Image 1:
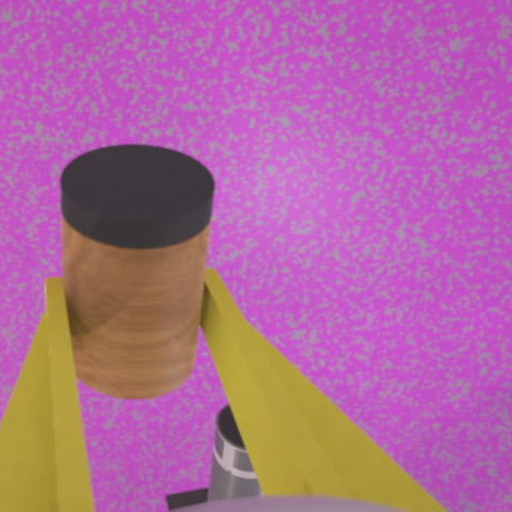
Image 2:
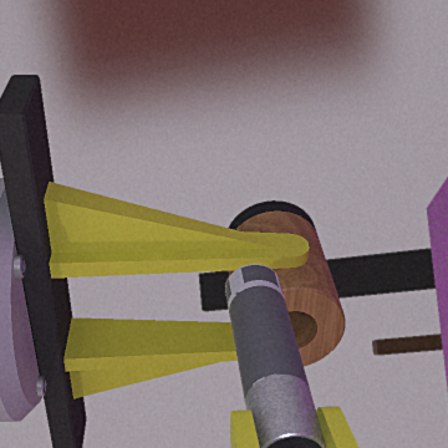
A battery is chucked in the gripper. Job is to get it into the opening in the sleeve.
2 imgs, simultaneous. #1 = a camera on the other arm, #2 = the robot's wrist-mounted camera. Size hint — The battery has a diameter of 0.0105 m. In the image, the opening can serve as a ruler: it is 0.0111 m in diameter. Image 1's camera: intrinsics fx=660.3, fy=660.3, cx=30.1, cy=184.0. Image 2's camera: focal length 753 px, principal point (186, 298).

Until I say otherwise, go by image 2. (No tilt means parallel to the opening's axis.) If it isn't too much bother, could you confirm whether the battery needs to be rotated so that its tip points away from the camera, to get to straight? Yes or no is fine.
No

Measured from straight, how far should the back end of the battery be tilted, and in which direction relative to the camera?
2°, away from the camera

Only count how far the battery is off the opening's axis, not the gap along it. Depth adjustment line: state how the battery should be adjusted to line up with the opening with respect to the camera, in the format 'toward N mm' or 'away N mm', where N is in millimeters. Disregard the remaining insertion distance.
away 21.0 mm

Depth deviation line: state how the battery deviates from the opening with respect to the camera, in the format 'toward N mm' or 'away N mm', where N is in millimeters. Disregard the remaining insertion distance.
toward 21.0 mm
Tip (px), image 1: (247, 424)
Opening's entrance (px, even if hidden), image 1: (128, 350)
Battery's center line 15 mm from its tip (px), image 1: (239, 478)
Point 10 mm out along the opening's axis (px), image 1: (126, 390)
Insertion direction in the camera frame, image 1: [-0.04, -0.87, -0.50]
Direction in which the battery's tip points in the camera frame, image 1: [-0.07, -0.86, -0.51]
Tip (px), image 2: (252, 285)
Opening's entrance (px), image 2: (292, 331)
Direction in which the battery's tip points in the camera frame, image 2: [-0.06, -0.59, 0.81]
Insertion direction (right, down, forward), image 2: [-0.05, -0.61, 0.79]
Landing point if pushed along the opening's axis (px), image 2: (247, 260)
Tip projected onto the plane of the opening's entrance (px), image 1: (254, 389)

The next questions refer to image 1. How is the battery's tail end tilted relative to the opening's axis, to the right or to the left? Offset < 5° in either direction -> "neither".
neither
